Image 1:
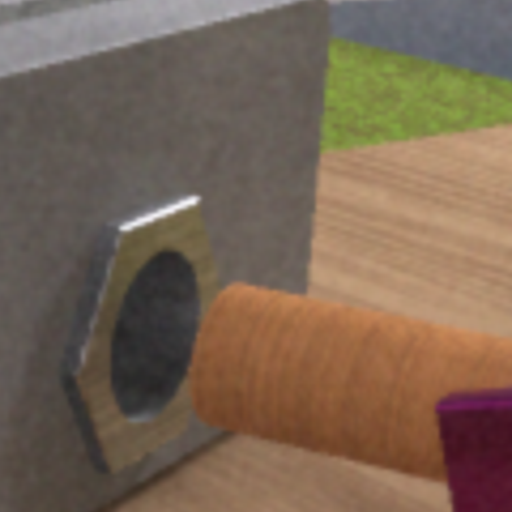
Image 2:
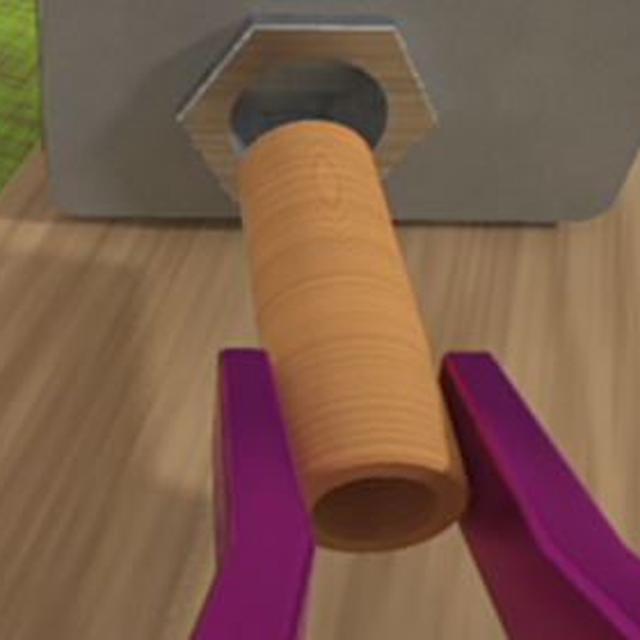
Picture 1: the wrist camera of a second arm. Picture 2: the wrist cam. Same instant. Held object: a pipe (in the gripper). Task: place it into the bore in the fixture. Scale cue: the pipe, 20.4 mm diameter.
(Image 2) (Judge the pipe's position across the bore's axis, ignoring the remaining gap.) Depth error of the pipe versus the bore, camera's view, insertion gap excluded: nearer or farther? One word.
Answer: nearer
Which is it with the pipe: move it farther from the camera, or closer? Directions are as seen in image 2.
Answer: Move it farther from the camera, 1.2 mm.
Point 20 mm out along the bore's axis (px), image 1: (278, 364)
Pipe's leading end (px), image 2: (304, 173)
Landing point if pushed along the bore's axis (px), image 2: (292, 119)
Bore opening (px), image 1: (156, 337)
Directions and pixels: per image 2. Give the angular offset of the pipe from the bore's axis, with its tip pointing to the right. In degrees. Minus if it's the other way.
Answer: +0.1
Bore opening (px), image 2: (307, 122)
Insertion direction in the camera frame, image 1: [-0.83, -0.27, 0.49]
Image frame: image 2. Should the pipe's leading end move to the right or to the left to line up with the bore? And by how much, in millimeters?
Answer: Right, 2.2 mm
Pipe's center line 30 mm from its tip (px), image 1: (422, 399)
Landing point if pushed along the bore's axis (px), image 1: (147, 337)
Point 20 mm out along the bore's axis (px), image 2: (327, 208)
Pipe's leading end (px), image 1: (225, 355)
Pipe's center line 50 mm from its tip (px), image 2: (367, 471)
